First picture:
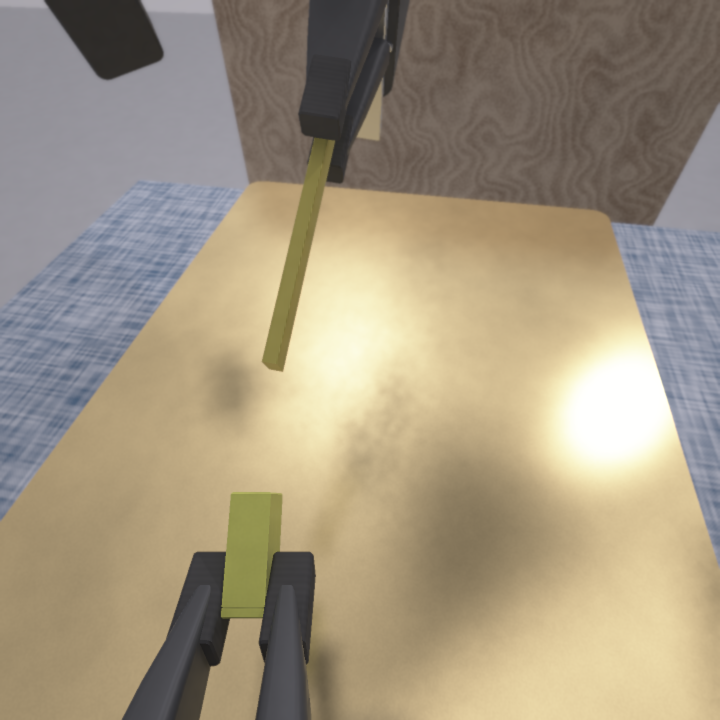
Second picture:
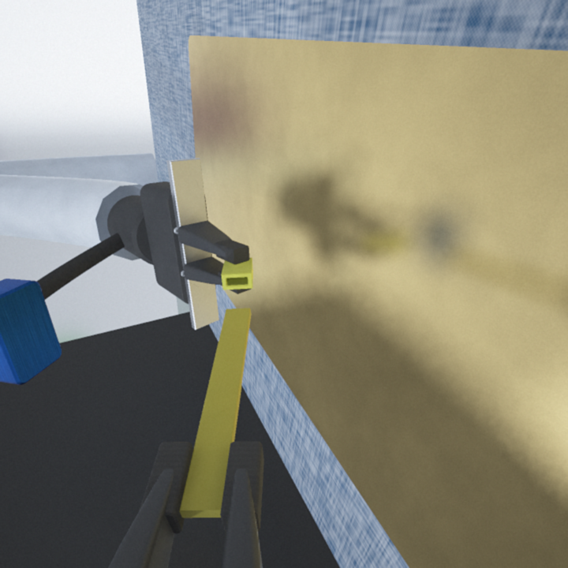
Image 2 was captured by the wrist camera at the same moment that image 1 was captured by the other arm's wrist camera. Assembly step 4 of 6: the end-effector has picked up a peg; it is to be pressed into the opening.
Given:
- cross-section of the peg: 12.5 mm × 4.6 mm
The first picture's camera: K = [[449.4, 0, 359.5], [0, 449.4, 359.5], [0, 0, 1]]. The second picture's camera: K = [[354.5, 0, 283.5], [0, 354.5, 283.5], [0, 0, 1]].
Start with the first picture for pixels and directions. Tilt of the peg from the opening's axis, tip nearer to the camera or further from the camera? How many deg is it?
Further, 7°

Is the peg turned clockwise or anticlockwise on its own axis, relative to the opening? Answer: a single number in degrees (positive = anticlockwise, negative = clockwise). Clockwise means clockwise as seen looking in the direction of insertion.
1

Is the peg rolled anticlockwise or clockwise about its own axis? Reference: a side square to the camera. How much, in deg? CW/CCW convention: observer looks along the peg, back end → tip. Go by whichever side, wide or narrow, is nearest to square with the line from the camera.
Clockwise, 12°

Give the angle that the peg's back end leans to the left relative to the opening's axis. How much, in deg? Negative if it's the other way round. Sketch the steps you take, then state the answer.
Tip at (272, 366)
50 mm back along its center line: (307, 218)
If it were straight, that would be at (281, 223)
The difference has a component of 24.7 px to the right
At about 3.08 px/mm, that's 24.7 / 3.08 = 8.0 mm
Its back end leans asin(8.0 / 50) = 9° that way, so its tip points to the left
Answer: -9

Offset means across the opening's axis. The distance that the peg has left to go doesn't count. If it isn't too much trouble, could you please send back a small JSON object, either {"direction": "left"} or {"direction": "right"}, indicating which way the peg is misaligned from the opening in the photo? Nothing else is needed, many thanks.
{"direction": "right"}

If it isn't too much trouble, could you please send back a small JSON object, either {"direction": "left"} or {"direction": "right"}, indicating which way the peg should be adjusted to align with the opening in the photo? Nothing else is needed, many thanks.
{"direction": "left"}
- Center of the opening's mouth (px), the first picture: (258, 492)
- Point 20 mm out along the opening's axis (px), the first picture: (263, 419)
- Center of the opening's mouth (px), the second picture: (237, 281)
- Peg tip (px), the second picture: (238, 311)
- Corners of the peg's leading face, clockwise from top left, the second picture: (225, 308), (250, 308), (251, 315), (227, 315)
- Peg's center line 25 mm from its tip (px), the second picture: (232, 346)
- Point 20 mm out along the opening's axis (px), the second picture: (235, 296)
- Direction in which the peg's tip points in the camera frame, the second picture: [0.01, -0.56, 0.83]
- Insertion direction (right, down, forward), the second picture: [-0.07, -0.40, 0.91]
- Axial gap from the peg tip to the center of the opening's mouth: 36.3 mm
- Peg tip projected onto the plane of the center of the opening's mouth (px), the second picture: (241, 283)
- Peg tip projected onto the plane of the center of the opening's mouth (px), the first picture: (265, 492)

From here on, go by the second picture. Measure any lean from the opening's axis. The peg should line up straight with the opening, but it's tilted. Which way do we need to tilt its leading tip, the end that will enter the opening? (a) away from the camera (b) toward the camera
a
